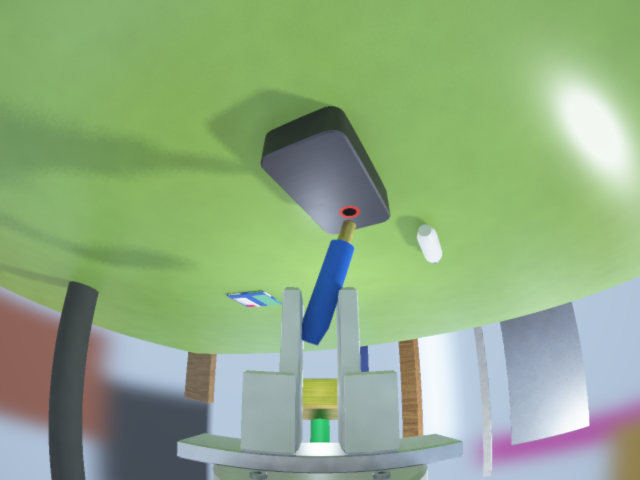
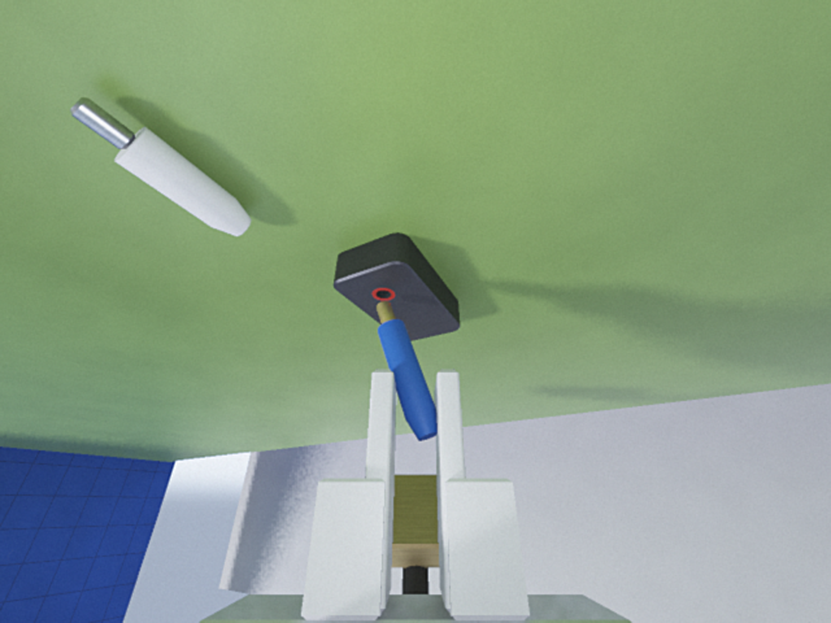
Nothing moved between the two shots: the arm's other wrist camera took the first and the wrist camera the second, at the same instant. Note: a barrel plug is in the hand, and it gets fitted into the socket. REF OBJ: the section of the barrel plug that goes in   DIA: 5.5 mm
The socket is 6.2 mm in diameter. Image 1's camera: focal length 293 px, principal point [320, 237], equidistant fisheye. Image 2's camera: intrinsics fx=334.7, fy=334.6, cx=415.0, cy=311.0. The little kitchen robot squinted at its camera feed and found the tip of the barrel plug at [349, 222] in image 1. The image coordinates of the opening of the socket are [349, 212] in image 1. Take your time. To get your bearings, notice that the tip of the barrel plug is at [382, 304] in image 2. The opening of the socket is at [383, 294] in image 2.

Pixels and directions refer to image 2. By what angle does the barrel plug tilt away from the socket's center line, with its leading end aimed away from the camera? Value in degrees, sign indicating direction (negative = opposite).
6

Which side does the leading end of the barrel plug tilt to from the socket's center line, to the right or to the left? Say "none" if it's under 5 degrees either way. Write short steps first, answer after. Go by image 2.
Leading end at [382, 304]
50 mm back along its center line: [427, 434]
If it were straight, that would be at [374, 445]
The difference has a component of 51.4 px to the right
At about 3.33 px/mm, that's 51.4 / 3.33 = 15.4 mm
Its back end leans asin(15.4 / 50) = 18° that way, so its leading end points to the left
Answer: left
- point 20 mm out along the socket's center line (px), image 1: [352, 255]
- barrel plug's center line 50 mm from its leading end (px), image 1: [309, 340]
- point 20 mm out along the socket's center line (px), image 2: [380, 341]
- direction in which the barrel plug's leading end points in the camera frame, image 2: [-0.32, -0.78, 0.53]
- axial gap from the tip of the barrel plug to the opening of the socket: 4.8 mm
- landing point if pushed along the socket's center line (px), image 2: [383, 293]
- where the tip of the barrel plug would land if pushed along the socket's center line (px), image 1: [349, 212]
